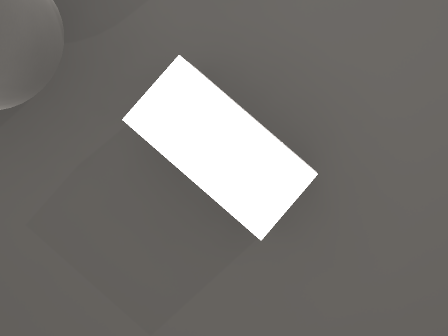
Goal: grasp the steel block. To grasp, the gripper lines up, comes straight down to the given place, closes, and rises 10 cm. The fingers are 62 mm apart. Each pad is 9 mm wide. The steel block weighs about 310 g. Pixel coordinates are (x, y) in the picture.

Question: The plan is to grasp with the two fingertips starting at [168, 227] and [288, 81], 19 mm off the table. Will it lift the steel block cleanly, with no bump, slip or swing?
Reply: Yes
